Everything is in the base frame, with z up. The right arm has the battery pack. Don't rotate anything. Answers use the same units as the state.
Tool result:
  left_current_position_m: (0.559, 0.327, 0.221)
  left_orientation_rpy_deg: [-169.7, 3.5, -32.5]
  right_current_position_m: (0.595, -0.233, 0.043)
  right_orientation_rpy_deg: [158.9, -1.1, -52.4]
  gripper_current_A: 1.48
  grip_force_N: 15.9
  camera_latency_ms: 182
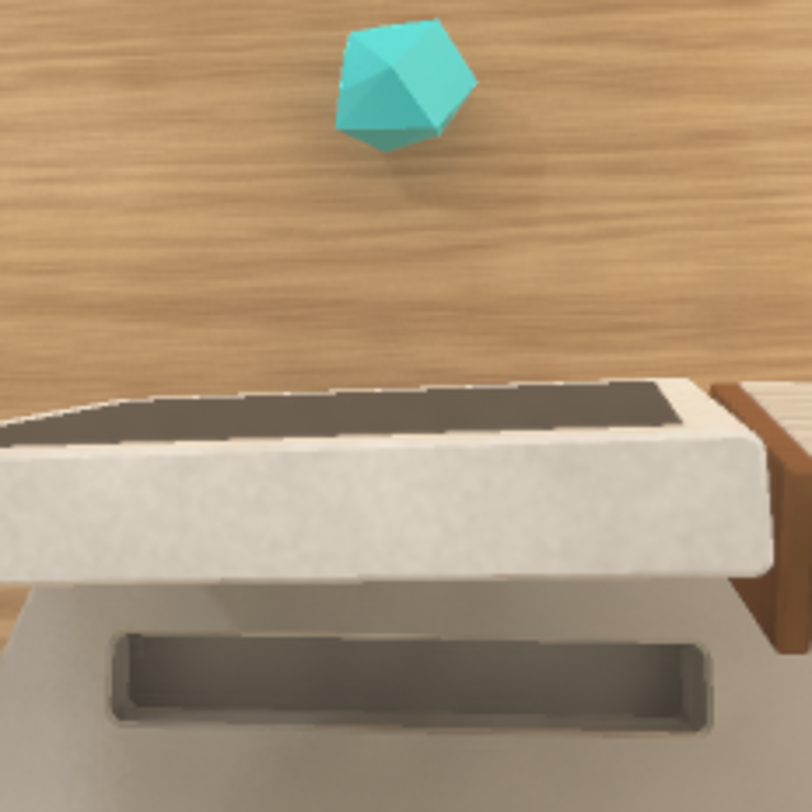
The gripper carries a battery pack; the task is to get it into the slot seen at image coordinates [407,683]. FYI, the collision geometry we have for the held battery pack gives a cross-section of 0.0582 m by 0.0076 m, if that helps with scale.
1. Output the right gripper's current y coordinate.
-0.233 m
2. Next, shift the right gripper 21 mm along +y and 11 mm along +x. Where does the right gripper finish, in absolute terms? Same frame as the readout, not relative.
(0.606, -0.212, 0.043)
